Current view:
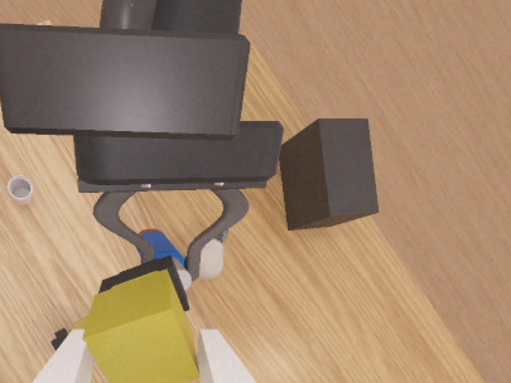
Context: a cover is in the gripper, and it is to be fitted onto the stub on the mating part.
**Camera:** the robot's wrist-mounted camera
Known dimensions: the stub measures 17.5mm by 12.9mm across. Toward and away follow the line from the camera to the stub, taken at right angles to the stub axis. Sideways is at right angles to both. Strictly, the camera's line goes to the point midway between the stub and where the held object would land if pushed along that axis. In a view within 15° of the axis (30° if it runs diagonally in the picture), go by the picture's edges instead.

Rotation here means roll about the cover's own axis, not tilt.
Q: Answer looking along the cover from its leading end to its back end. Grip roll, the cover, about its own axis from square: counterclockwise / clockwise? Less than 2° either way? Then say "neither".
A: Clockwise

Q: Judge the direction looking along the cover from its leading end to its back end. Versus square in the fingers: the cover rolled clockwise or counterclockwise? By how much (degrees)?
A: 21.7° clockwise

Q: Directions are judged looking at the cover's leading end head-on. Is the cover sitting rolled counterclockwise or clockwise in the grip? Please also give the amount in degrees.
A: 21.7° clockwise
